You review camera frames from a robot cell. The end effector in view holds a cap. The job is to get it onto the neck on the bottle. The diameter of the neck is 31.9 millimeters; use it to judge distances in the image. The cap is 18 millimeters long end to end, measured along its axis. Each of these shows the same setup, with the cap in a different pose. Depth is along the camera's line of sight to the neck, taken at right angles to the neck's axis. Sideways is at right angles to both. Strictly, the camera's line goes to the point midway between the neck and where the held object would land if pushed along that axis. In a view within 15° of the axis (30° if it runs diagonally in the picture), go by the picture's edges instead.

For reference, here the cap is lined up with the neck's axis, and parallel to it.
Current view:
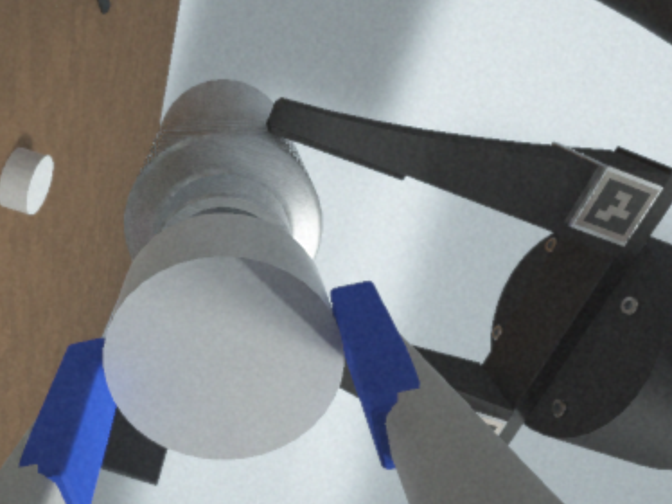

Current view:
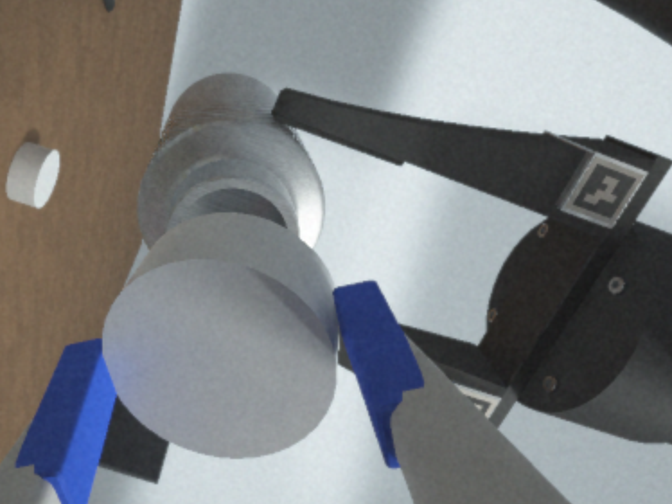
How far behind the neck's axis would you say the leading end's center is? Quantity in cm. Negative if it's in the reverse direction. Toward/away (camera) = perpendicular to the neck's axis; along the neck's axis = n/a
+0.1
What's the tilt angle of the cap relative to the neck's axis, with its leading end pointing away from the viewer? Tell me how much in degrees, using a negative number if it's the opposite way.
-2

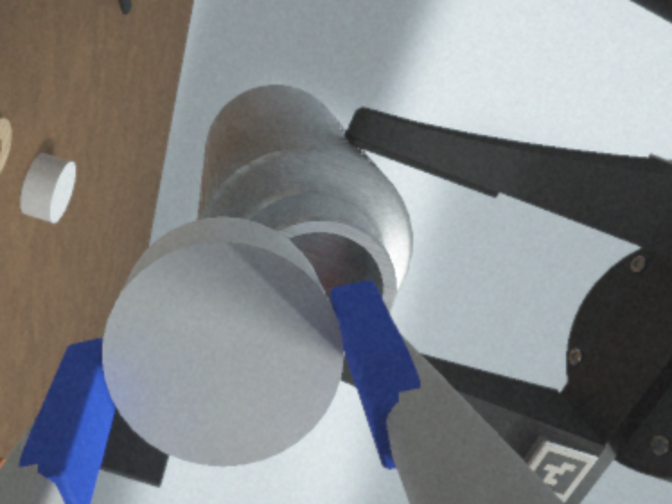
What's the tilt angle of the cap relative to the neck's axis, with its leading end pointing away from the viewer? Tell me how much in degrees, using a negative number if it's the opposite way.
+9

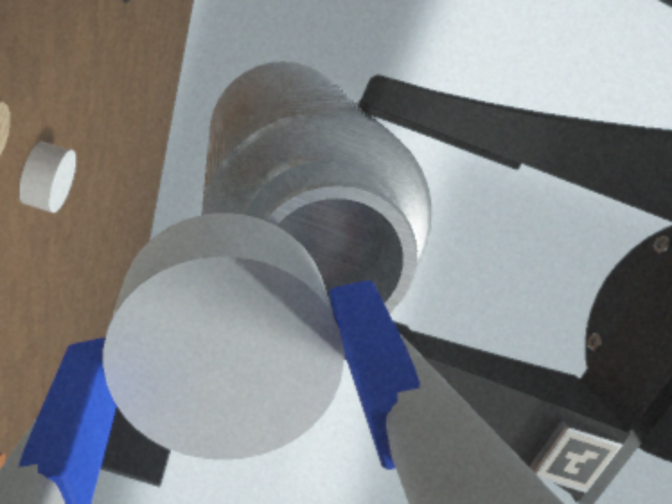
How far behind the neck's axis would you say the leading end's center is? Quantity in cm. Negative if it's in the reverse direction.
+0.5
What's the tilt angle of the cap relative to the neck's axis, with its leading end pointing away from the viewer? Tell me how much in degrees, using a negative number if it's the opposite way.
0

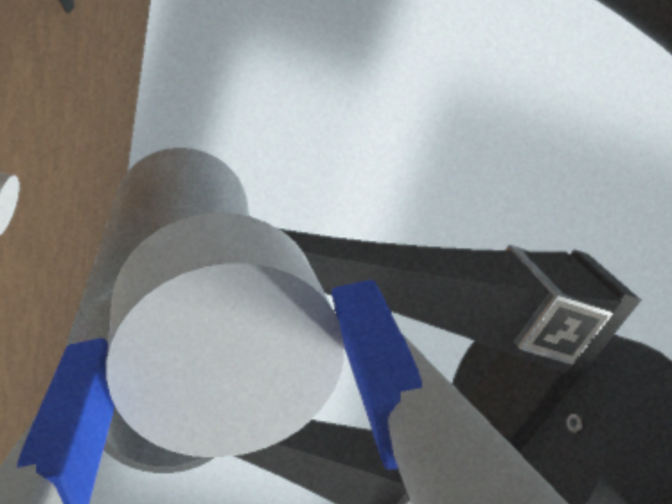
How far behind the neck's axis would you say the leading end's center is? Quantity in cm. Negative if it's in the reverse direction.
-3.3
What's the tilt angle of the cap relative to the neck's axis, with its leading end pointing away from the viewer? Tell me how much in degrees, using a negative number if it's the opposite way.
+2

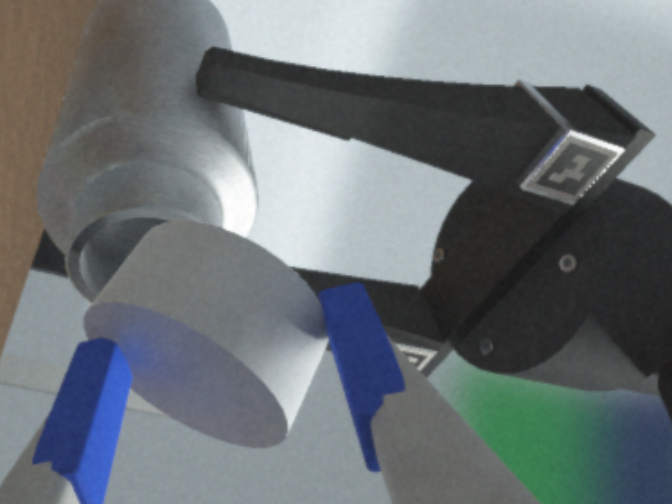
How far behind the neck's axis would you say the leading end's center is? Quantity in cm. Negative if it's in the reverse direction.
-0.3
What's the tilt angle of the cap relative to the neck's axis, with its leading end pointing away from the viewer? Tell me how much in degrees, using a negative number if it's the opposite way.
-11

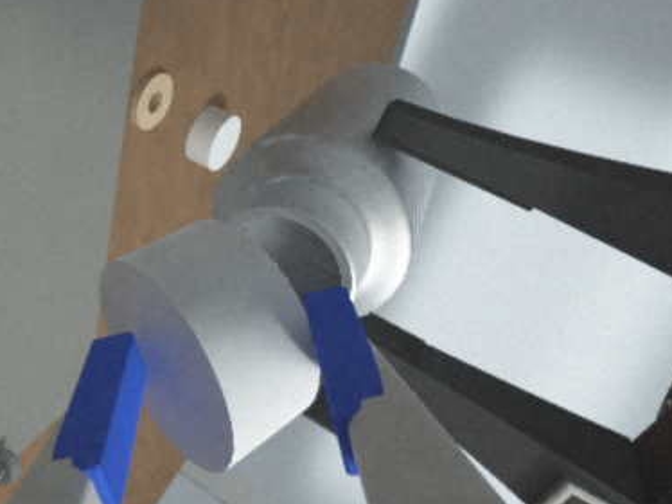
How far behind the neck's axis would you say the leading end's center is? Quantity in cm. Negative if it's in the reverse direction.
-0.2
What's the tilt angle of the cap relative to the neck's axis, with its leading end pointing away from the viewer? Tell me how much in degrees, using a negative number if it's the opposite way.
-18

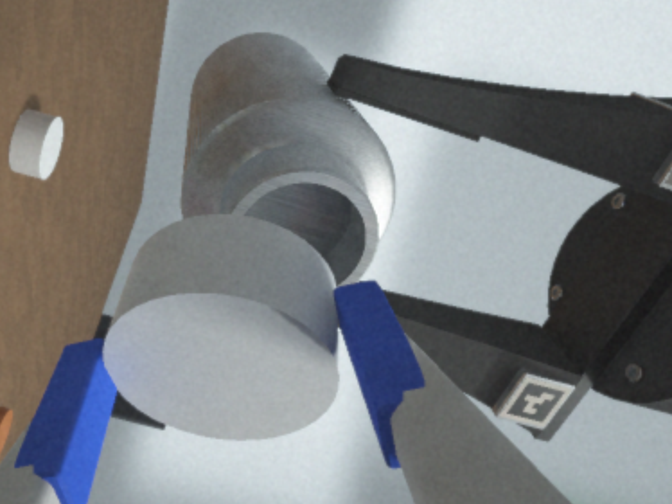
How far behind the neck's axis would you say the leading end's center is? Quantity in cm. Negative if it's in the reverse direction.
+0.2
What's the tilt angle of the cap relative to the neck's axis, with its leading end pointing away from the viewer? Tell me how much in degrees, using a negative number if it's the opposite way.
-11
